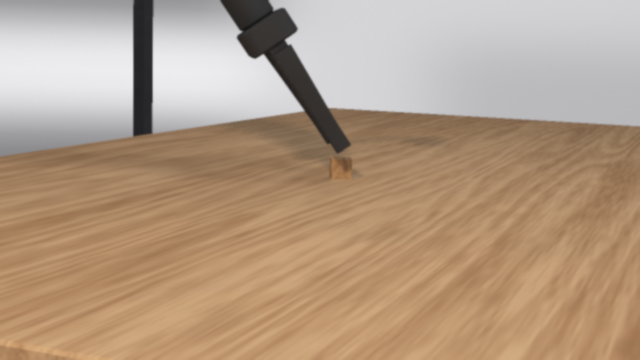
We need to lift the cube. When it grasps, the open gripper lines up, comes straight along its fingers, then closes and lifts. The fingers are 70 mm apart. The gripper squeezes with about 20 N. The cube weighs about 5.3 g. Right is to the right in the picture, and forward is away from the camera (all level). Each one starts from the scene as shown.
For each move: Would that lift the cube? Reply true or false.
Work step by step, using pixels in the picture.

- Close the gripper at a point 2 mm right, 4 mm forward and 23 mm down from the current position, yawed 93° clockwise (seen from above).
Open fingertips: (305, 165) and (373, 167)
Their height above the table: 11 mm
Way in: clear.
The fingers overlap it by 12 mm from their tips.
Width at the pads: 20 mm
Once gripped, the pads press on it head-on.
Weight: about 5.3 g
Center of mass: (340, 168)
The pads can hold that.
Answer: true

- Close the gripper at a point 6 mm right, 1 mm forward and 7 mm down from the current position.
Open fingertips: (339, 147) and (348, 155)
Their height above the table: 27 mm
Way in: clear.
Between the pads: nothing. They close 3 mm short of it.
Answer: false

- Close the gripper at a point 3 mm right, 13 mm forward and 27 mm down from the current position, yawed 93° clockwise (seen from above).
Open fingertips: (307, 168) and (374, 169)
Their height above the table: 8 mm
Way in: clear.
The fingers overlap it by 10 mm from their tips.
Width at the pads: 20 mm
Once gripped, the pads press on it head-on.
Weight: about 5.3 g
Center of mass: (340, 168)
The pads can hold that.
Answer: true
